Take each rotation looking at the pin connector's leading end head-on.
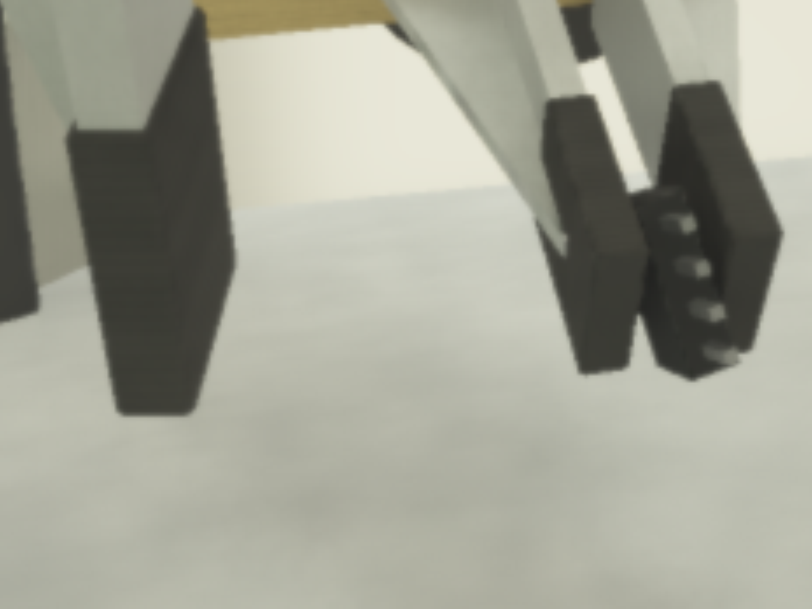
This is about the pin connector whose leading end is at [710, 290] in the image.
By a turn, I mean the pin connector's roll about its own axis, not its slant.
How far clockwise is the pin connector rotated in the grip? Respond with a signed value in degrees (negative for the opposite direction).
-13
